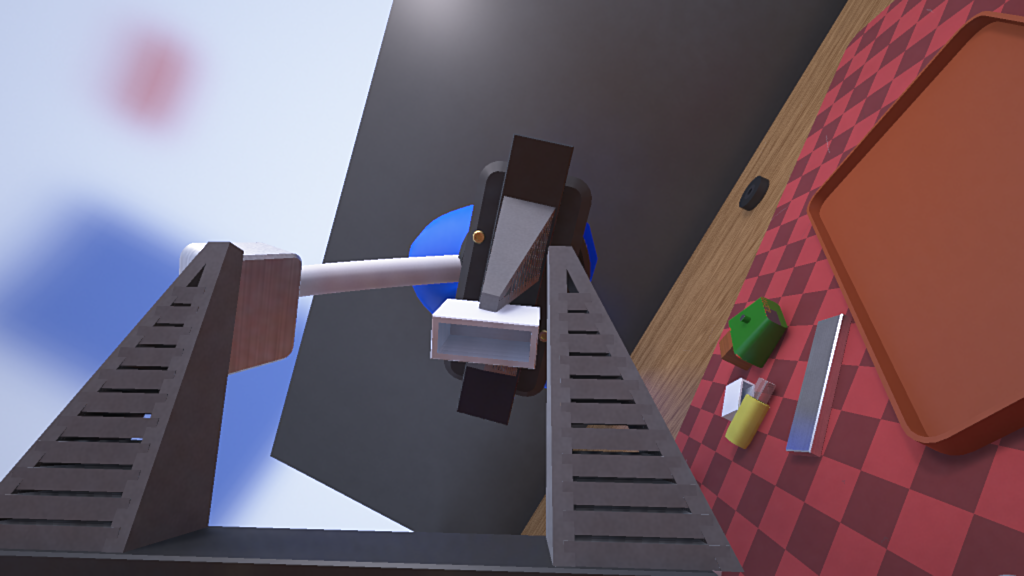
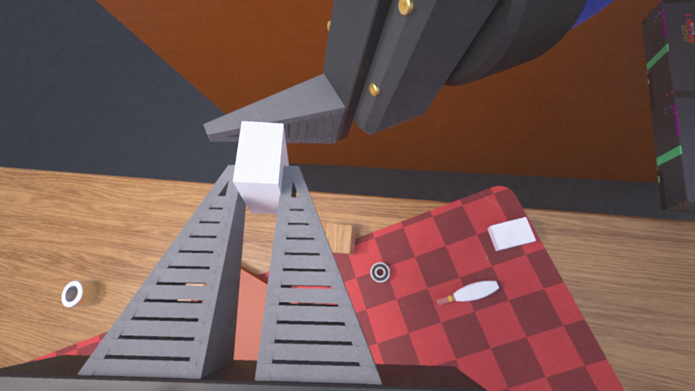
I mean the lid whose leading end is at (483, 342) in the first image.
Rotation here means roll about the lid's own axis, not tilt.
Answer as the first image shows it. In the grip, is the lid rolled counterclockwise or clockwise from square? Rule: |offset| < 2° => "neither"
Counterclockwise
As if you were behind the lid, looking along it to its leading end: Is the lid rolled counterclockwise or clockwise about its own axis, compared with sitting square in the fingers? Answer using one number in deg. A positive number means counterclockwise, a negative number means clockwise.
-8
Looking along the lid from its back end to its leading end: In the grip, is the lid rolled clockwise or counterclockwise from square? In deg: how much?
8° clockwise
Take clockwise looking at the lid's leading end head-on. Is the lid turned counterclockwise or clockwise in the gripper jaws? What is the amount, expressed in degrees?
8° counterclockwise
